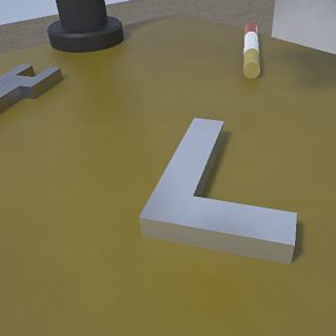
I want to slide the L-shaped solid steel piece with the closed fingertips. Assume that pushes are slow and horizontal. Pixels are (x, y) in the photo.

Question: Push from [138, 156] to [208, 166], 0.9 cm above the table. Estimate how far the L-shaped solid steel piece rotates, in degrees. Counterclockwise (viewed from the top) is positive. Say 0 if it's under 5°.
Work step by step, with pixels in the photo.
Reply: In the photo, it goes mostly right.
The center of mass is at [204, 187].
The push's line passes above the center of mass.
Pushing right, above the center of mass, turns it clockwise.
Answer: -25
